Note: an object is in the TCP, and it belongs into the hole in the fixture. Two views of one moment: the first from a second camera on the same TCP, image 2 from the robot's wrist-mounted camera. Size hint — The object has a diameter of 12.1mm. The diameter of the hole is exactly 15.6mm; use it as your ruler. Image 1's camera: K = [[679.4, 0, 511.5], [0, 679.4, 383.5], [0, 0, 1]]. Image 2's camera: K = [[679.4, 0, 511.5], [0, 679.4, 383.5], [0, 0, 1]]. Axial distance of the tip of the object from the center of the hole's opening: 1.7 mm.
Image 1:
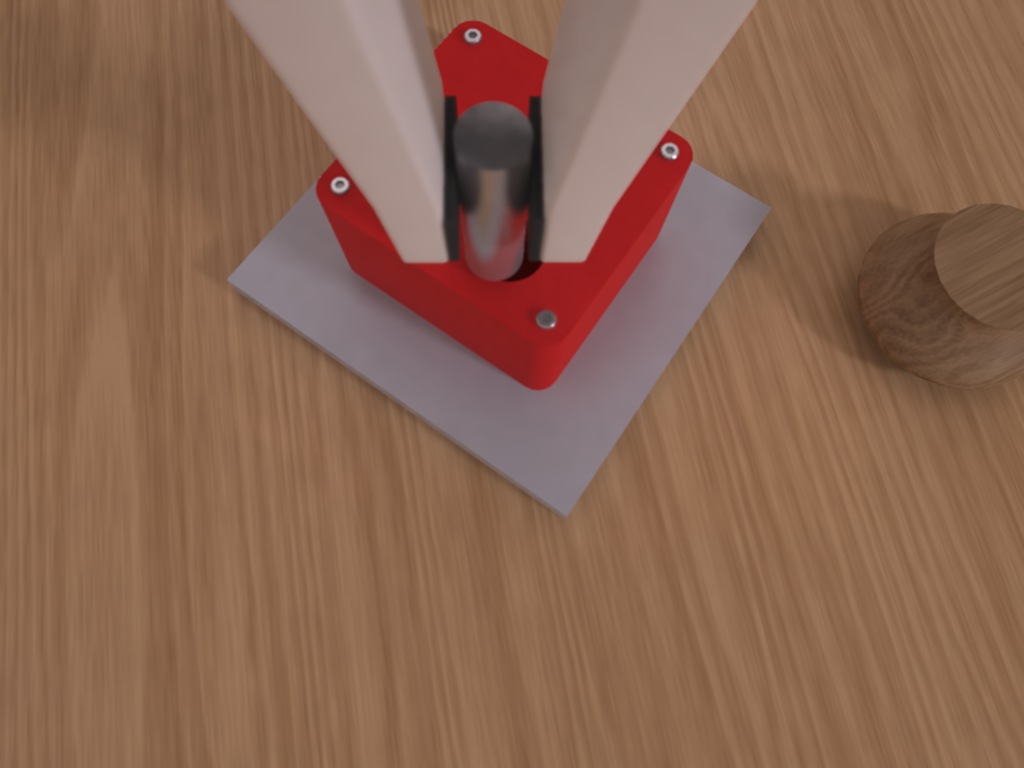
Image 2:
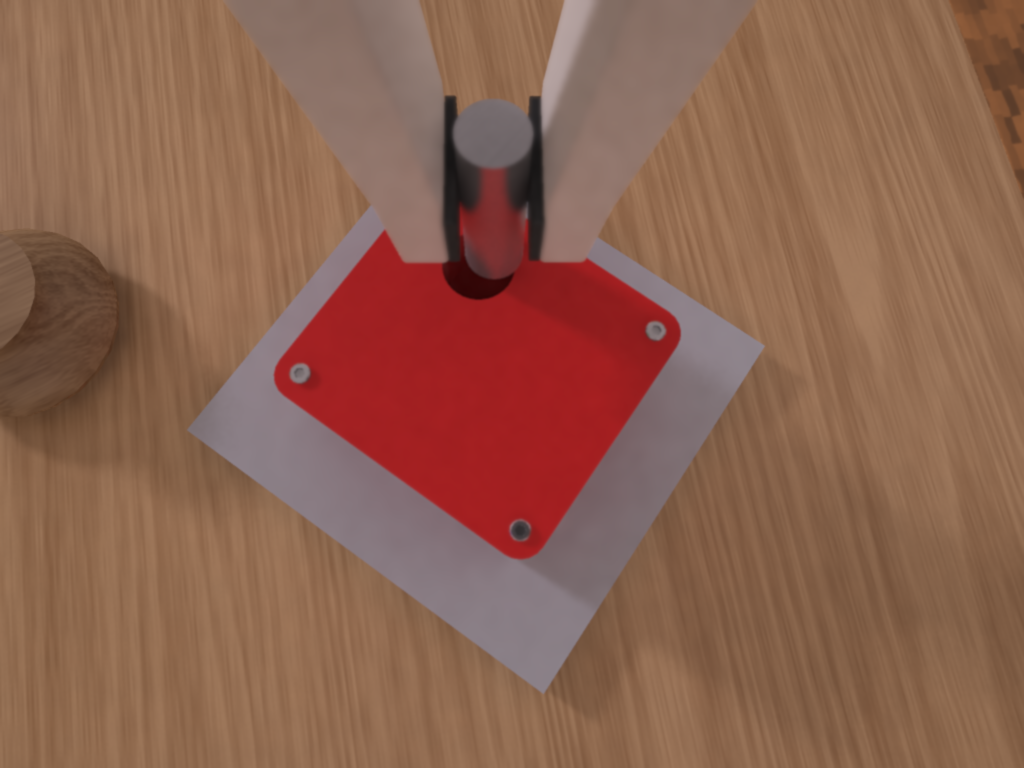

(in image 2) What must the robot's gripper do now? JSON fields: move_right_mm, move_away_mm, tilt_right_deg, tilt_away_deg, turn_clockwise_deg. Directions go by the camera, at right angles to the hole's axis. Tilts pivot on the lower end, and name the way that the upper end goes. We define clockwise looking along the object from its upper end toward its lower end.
{"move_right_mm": -3.4, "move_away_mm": -2.1, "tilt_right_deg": 0, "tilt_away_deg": -2, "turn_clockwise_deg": 0}
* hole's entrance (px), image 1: (509, 248)
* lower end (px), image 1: (494, 254)
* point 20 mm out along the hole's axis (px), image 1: (511, 196)
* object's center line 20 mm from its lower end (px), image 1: (493, 206)
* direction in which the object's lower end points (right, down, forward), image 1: [-0.02, 0.25, 0.97]
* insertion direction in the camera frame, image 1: [-0.02, 0.29, 0.96]
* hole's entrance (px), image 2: (478, 265)
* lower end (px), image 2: (494, 252)
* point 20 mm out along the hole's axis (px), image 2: (476, 222)
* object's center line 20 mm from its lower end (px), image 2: (493, 203)
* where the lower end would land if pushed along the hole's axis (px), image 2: (494, 255)
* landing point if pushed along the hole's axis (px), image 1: (494, 257)
